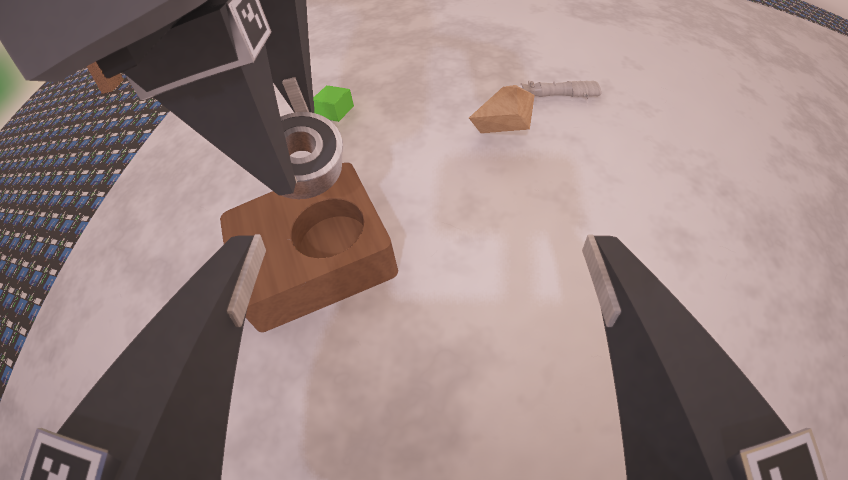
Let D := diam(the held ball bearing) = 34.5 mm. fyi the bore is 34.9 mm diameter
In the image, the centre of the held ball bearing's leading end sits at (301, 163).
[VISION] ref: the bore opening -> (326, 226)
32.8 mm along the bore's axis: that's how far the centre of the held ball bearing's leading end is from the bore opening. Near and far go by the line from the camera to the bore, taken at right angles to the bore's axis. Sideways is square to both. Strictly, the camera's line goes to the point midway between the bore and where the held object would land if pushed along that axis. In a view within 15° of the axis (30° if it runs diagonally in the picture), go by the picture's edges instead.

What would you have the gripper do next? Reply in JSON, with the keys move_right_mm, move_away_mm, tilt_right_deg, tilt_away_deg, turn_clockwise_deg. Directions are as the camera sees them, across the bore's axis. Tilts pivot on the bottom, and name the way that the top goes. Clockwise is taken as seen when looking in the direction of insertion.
{"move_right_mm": 0.0, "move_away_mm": -8.8, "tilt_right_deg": -9, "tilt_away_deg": 18, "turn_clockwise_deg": 0}
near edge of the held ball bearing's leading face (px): (312, 197)
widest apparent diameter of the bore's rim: 75 px
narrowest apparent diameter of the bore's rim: 55 px
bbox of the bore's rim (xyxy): [291, 198, 363, 257]
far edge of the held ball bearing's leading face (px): (291, 132)
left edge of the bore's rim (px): (292, 241)
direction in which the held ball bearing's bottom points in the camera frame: [-0.19, 0.41, 0.89]
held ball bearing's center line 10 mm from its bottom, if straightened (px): (294, 145)
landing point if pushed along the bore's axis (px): (321, 213)
